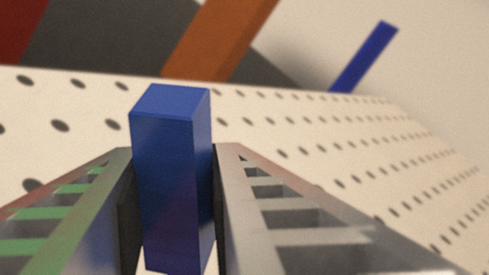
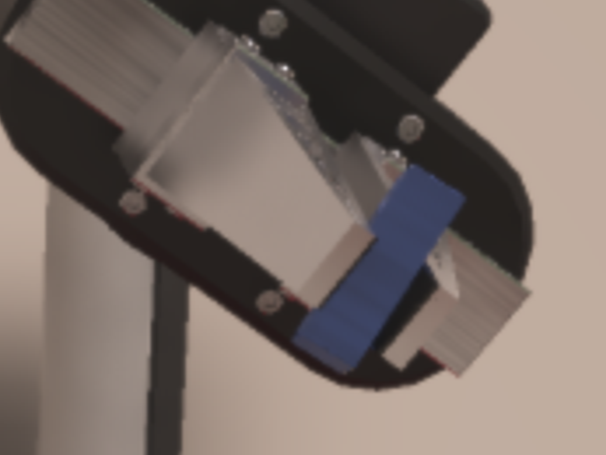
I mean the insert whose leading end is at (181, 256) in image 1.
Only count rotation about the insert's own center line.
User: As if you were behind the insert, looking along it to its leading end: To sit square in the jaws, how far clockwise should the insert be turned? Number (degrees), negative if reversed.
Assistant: -16.5
